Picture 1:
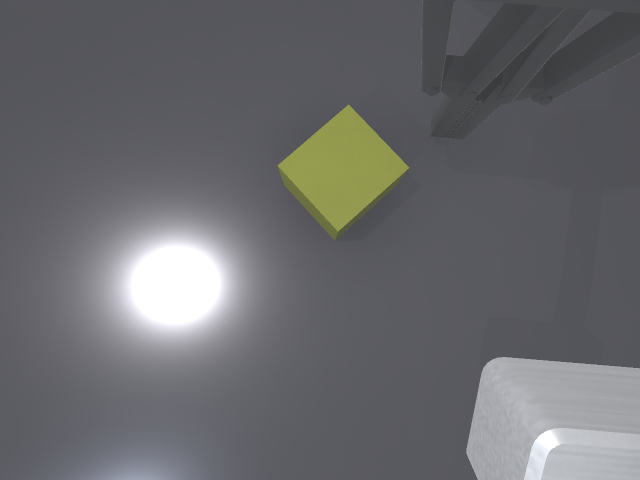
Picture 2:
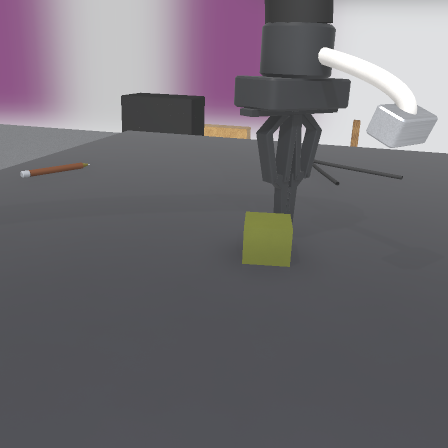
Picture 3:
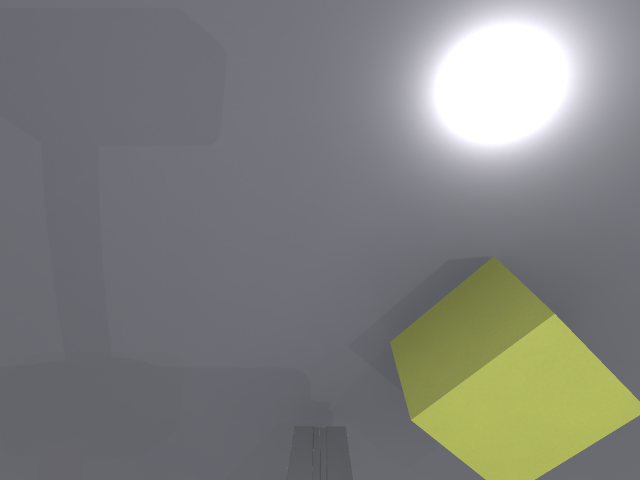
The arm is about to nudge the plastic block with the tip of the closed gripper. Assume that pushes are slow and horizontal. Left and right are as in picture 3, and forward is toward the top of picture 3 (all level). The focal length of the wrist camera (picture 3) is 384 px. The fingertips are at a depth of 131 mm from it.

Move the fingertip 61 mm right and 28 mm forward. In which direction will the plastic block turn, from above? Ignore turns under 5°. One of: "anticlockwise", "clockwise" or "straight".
anticlockwise
